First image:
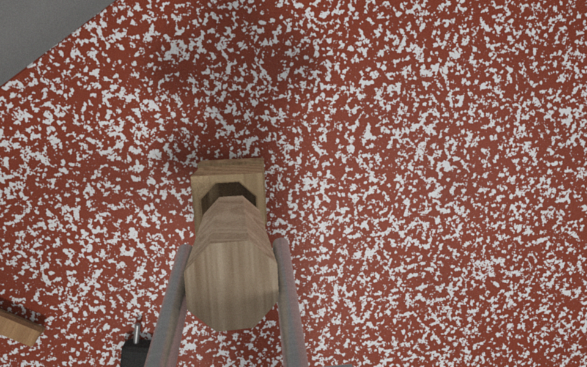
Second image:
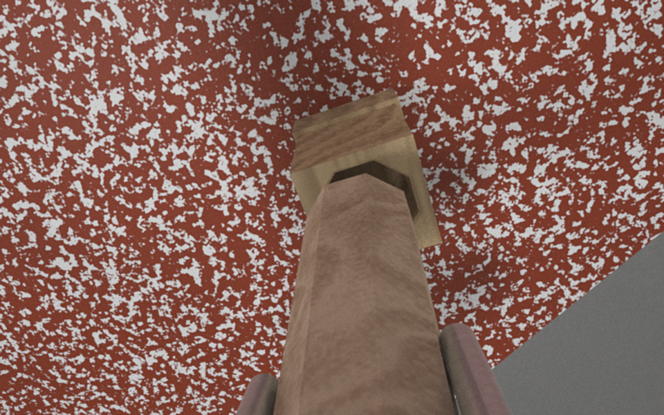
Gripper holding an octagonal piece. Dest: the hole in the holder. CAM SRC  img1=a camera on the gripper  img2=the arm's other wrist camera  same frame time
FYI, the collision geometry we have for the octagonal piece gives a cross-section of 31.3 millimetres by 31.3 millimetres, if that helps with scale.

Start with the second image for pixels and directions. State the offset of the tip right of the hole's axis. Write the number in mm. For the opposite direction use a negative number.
-3
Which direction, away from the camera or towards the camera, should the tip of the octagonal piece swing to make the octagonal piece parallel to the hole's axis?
Away
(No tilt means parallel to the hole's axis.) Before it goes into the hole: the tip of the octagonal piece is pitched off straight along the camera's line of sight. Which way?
Toward the lens
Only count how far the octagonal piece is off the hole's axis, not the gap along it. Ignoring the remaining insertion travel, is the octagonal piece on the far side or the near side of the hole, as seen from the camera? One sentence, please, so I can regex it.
It is on the near side.
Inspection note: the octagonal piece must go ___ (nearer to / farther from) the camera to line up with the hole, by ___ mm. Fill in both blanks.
Farther from, 4 mm
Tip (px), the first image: (232, 223)
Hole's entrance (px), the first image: (229, 209)
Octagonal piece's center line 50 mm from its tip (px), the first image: (232, 248)
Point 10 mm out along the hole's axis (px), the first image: (228, 213)
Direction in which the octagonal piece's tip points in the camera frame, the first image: [-0.15, -0.13, 0.98]
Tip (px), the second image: (360, 222)
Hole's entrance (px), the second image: (368, 209)
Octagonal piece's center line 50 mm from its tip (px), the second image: (364, 340)
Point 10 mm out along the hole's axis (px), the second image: (371, 223)
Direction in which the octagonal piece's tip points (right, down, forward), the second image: [0.04, -0.48, 0.88]
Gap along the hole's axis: 16 mm
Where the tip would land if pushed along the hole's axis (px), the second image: (357, 201)
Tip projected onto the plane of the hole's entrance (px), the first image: (234, 216)
